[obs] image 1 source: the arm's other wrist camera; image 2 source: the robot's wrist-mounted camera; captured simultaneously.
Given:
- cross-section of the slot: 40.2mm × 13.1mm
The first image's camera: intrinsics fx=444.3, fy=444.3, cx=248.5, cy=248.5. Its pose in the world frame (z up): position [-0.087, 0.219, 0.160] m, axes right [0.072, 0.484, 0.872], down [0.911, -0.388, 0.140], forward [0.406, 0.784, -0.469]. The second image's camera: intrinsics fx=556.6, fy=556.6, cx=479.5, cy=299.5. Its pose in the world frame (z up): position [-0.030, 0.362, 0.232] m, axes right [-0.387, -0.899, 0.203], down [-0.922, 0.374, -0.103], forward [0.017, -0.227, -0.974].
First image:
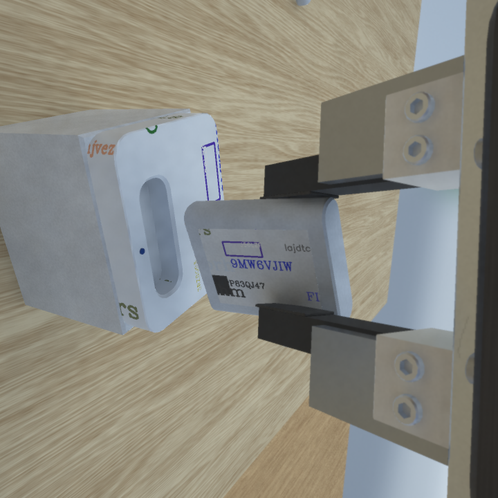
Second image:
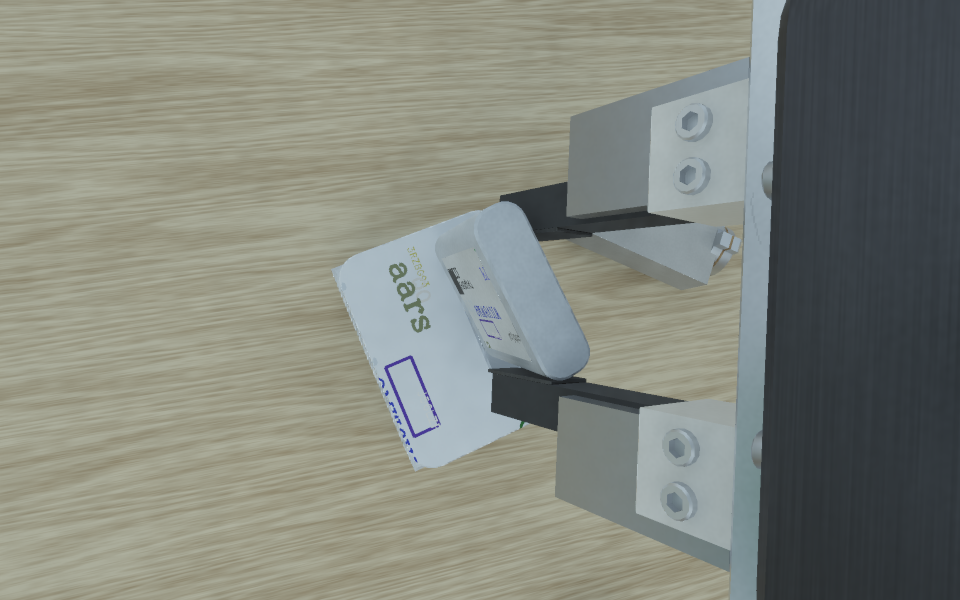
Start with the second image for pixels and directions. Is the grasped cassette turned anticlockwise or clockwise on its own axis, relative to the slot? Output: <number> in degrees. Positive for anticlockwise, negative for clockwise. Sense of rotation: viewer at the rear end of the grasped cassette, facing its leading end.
6

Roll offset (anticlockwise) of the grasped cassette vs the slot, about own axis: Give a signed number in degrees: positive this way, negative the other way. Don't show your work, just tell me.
6
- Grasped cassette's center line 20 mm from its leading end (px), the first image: (259, 260)
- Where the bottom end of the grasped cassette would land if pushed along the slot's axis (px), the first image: (174, 251)

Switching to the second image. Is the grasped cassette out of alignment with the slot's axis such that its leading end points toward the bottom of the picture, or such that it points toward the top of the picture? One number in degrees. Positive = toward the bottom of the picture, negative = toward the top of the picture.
-6

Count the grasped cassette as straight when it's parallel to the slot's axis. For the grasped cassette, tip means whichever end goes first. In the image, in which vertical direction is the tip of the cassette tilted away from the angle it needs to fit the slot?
Up
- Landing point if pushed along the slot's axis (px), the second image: (469, 298)
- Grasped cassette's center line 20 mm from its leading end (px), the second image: (498, 293)
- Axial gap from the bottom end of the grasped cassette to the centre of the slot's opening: 13 mm

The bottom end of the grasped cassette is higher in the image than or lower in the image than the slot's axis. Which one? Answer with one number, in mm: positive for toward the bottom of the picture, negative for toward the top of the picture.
-4

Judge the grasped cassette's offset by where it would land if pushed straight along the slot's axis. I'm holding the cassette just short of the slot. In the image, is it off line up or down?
up
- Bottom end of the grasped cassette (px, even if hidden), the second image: (478, 293)

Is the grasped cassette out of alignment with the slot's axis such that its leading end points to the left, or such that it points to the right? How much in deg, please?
Left, 3 deg

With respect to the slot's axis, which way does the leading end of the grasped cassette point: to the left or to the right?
Left
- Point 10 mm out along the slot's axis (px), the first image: (187, 242)
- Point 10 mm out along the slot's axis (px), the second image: (499, 310)

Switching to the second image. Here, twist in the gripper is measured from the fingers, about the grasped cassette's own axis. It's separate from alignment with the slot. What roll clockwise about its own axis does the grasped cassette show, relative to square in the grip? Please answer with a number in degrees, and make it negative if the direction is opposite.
-30
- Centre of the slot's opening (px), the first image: (162, 238)
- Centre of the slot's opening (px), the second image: (491, 313)
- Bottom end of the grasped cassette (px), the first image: (206, 257)

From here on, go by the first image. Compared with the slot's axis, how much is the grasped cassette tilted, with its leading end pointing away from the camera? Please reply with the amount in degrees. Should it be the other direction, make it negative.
3

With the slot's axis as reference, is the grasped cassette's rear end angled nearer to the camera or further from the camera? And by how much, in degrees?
Nearer, 3 deg
